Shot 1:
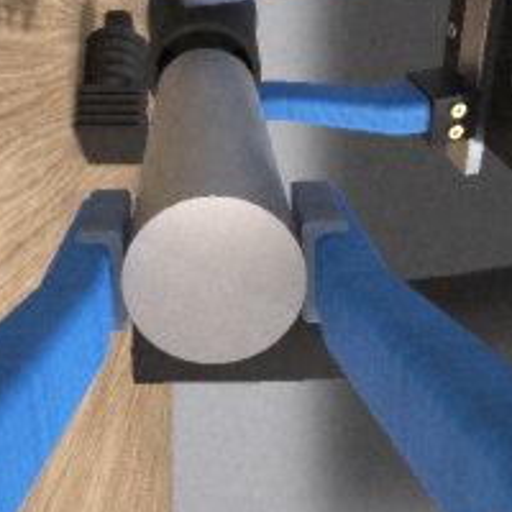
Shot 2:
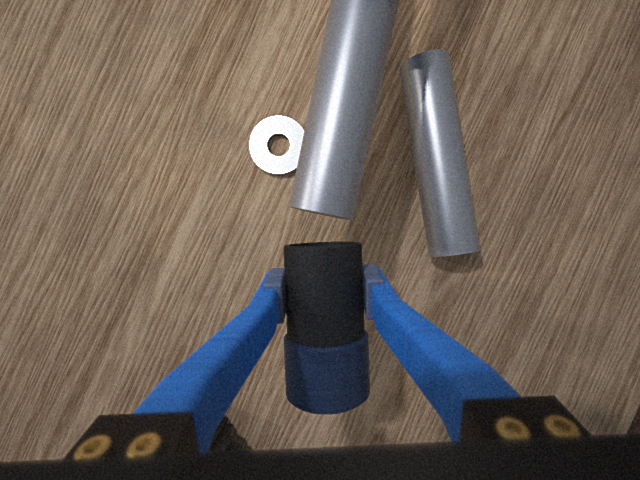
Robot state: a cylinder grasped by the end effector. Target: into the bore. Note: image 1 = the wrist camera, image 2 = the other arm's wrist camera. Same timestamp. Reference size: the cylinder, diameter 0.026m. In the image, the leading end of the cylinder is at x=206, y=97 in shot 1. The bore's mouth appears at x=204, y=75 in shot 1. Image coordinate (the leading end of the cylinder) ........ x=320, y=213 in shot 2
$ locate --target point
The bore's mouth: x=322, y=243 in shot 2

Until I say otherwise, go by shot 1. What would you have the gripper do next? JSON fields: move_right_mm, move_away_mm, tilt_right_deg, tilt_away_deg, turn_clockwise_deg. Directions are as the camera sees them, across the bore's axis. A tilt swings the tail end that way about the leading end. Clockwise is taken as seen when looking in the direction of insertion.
{"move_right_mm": -0.5, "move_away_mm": -0.2, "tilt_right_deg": 0, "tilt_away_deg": 14, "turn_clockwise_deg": 0}
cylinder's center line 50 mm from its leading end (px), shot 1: x=209, y=160
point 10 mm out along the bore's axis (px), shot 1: x=204, y=93
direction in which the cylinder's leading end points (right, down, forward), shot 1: [-0.03, -0.29, 0.96]
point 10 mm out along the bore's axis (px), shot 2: x=321, y=219
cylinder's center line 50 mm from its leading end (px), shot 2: x=347, y=88
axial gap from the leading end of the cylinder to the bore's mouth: 12.1 mm
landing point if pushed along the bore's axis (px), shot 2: x=322, y=244
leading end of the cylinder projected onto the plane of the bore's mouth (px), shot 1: x=205, y=76
